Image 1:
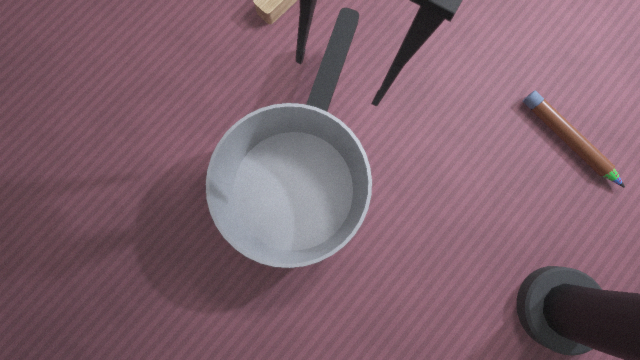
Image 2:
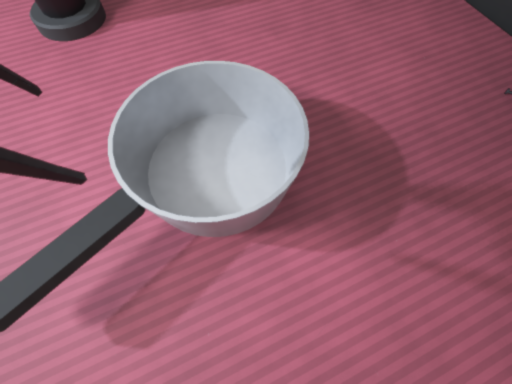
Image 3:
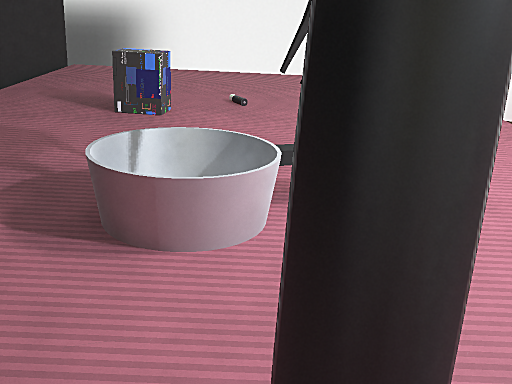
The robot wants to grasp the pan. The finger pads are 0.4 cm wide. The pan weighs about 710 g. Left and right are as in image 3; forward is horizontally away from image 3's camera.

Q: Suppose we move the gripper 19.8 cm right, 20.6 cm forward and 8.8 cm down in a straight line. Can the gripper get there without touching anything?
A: Yes.
